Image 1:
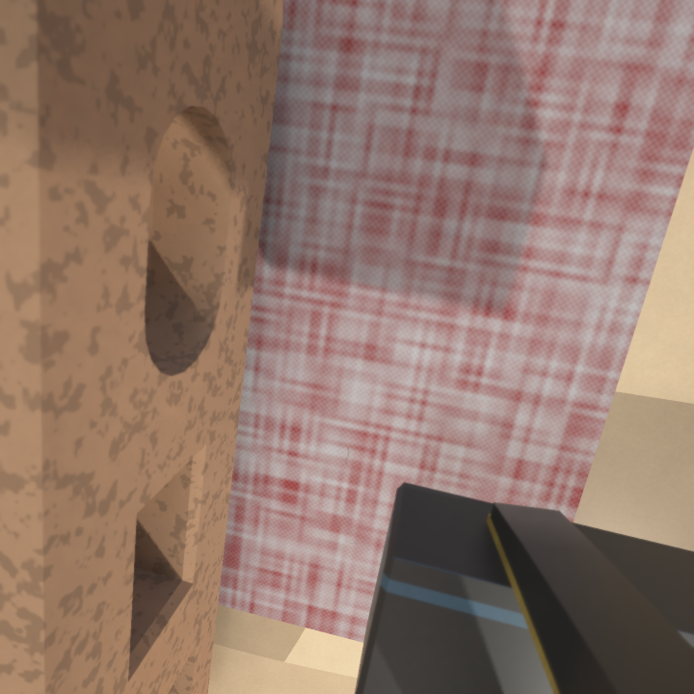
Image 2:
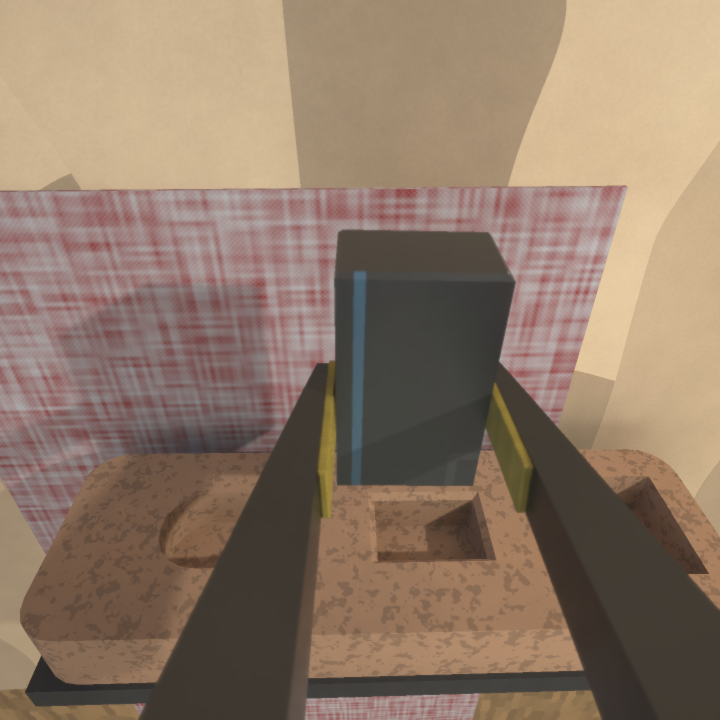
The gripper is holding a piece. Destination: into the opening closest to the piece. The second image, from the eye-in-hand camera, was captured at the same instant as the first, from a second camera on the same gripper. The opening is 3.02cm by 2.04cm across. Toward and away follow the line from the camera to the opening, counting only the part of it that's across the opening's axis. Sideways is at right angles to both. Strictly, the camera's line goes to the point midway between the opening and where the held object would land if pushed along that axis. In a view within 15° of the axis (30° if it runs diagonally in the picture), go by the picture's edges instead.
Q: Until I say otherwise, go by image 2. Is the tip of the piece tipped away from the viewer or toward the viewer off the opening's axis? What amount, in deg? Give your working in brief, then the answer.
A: If it were straight, the piece would be seen about 45° from end-on
It's seen about 45° from end-on
Its back end leans 45 - 45 = 0°
Answer: 0 deg
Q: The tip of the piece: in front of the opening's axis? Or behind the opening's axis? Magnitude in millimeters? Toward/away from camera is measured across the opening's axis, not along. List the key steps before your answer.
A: Image 2: tip at [401, 455], opening at [428, 524]
Image 1: tip at [374, 597], opening at [170, 554]
Let g be the gap along the axis, d the offset away from image 2's camera, and s the offset to the right in image 2
s ≈ -8.8 mm
In image 2 it looks 13.9 mm out along the axis: 0.62 g + 0.79 d + 0.04 s = 13.9
In image 1 it looks 30.7 mm out along the axis: 0.94 g + 0.29 d + 0.17 s = 30.7
Solving: g = 37.8 mm, d = -11.7 mm
Answer: in front, 11.7 mm
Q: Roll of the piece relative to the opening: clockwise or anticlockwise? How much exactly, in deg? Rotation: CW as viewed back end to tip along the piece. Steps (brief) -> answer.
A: Across its tip, its midline runs from [342, 455] to [460, 456]
Matched to the opening, that would run from [342, 456] to [460, 455]
So it's rolled about 1° clockwise
Answer: clockwise, 1 deg
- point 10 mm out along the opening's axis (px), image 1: [221, 568]
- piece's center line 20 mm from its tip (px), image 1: [507, 632]
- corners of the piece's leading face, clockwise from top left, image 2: [343, 428], [455, 429], [467, 485], [341, 484]
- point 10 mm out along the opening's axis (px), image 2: [431, 501]
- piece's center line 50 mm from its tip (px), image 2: [419, 253]
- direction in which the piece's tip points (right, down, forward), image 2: [-0.02, 0.81, 0.59]
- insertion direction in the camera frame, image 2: [-0.02, 0.81, 0.59]
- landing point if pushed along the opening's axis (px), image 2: [393, 553]
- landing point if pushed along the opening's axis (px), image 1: [144, 535]
